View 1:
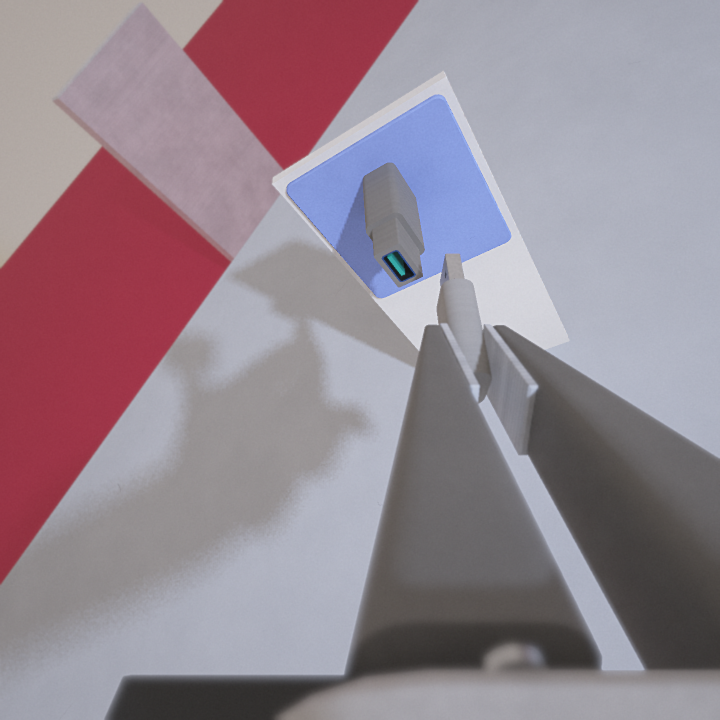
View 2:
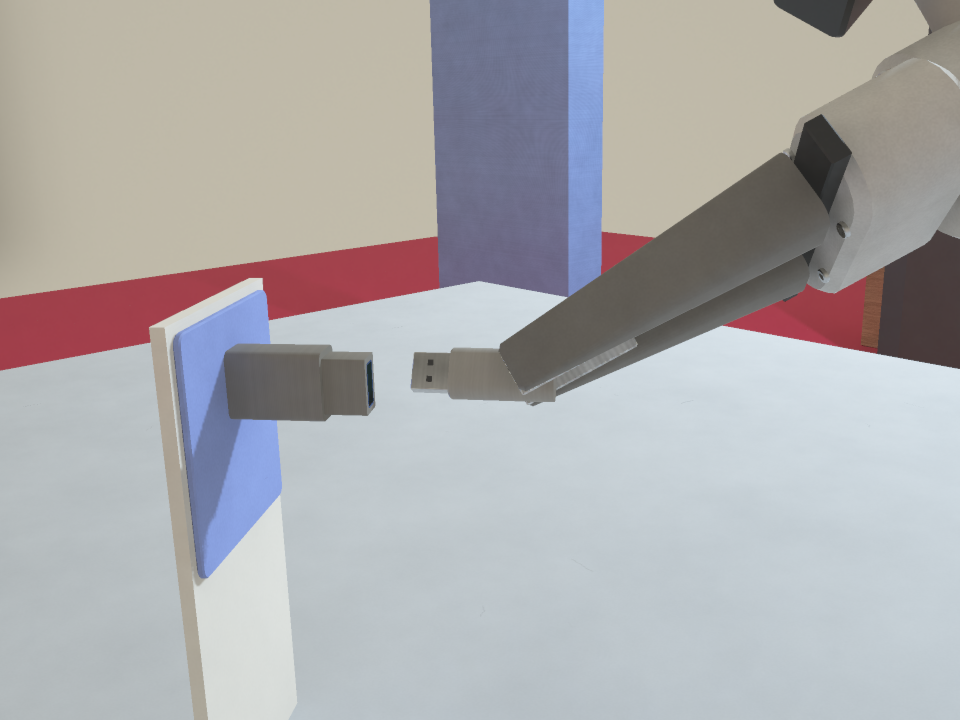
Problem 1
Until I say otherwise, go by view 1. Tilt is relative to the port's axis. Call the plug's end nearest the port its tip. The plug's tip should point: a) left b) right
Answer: a

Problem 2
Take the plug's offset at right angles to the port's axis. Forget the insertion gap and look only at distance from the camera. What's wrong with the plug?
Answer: Too close to the camera.

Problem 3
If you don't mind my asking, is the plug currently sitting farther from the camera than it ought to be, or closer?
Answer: closer

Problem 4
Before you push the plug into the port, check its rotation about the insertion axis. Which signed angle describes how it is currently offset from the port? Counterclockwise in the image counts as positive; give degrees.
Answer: -33°

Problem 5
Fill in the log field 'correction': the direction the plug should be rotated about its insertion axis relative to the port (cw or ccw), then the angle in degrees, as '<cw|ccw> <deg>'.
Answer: ccw 33

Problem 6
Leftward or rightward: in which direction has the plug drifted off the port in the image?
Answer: Rightward

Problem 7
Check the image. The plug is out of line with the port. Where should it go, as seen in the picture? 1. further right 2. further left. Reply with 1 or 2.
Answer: 2

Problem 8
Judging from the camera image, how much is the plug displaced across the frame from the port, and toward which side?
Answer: 16 mm toward the right
